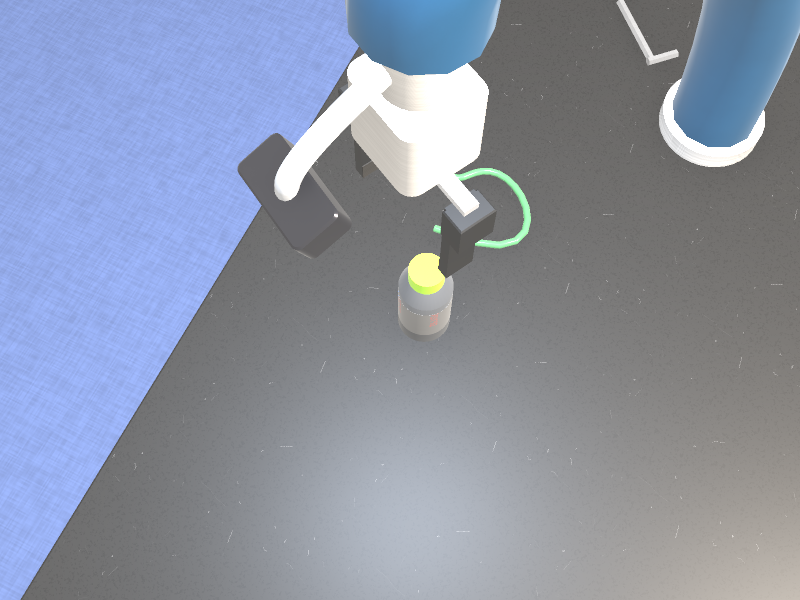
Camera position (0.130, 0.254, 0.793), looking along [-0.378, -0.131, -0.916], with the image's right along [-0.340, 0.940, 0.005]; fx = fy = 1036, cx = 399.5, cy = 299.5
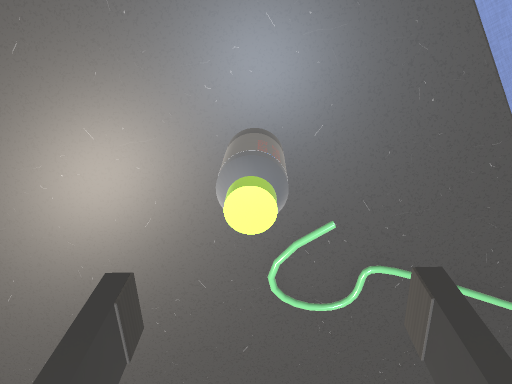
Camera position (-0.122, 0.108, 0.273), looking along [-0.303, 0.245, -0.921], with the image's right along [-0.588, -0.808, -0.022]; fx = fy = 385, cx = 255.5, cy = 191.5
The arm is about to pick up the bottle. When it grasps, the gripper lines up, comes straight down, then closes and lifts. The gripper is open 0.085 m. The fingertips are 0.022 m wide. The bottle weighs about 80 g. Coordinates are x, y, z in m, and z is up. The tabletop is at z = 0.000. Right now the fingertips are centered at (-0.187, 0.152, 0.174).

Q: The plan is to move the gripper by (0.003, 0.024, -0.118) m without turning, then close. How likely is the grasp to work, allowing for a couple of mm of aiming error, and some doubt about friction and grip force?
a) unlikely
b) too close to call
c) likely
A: c

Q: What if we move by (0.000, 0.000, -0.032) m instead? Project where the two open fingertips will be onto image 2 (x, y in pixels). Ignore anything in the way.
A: (163, 248) and (379, 244)

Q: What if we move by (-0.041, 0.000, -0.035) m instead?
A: (226, 310) and (424, 307)
